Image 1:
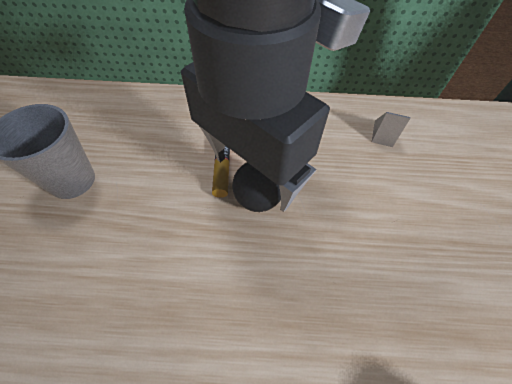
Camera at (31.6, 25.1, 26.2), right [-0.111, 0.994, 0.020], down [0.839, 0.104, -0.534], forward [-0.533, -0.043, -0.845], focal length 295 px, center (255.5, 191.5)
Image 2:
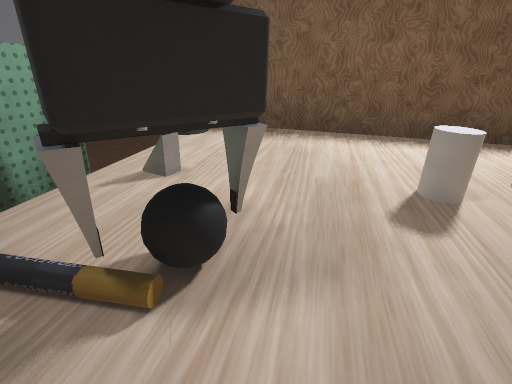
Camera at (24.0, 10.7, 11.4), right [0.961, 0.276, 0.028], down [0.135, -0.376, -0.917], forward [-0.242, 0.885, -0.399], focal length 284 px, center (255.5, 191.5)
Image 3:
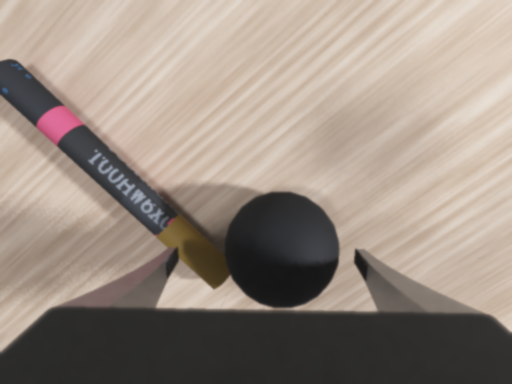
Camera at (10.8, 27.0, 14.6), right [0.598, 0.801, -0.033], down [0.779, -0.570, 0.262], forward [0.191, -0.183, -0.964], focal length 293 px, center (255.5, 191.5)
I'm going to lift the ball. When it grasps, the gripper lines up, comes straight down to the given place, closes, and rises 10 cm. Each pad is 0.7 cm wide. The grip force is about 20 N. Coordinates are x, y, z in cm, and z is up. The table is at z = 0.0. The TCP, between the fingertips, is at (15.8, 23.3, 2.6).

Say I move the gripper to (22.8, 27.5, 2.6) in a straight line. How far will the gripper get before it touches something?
About 2.5 cm
